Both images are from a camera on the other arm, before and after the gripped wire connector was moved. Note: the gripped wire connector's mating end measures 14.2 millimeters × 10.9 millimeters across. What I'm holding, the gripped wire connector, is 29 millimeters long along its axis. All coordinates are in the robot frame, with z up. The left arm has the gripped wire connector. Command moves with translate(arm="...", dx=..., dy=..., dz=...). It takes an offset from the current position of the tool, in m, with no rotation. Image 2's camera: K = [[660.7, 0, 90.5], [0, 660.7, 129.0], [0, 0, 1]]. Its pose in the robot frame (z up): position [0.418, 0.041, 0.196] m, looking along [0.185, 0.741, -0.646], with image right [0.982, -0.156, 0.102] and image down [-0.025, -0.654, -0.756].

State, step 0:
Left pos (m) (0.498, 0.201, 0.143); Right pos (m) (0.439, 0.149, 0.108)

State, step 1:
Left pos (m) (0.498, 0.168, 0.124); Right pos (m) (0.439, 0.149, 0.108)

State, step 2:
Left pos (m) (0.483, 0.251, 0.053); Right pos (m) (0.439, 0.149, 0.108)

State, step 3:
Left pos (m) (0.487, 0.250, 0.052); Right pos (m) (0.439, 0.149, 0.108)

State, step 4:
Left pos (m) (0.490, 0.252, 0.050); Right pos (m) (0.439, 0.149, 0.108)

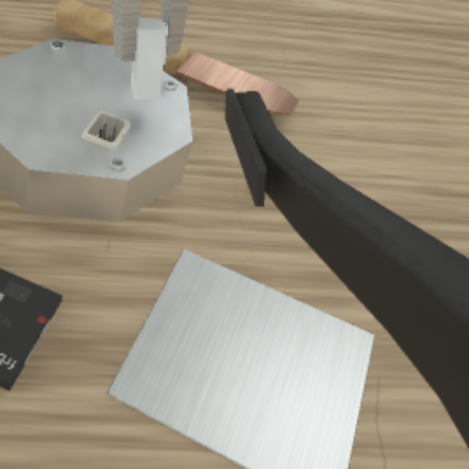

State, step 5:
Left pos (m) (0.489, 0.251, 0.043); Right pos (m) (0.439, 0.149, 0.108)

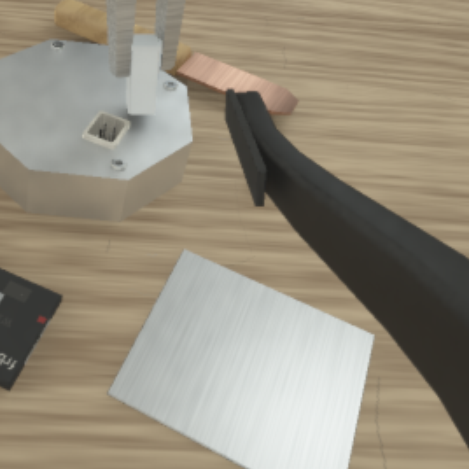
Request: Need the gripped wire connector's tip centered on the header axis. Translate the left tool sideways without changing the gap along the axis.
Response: translate(arm="left", dx=-0.015, dy=-0.009, dz=0.000)
